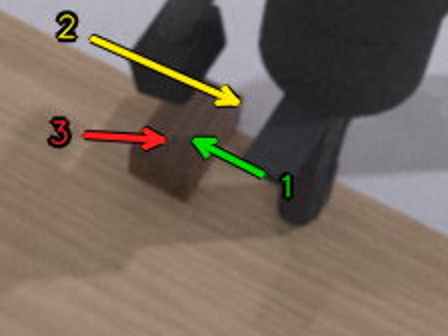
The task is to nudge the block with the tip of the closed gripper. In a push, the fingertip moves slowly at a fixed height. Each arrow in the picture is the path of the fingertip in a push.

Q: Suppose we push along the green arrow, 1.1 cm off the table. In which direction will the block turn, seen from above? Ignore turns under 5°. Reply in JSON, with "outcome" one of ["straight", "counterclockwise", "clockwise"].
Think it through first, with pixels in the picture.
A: The push goes from (261, 174) to (196, 140).
In the picture, it goes mostly left.
The center of mass is at (185, 134).
The push's line passes through the center of mass.
Pushing left, through the center of mass, slides it with almost no turn.
Answer: {"outcome": "straight"}
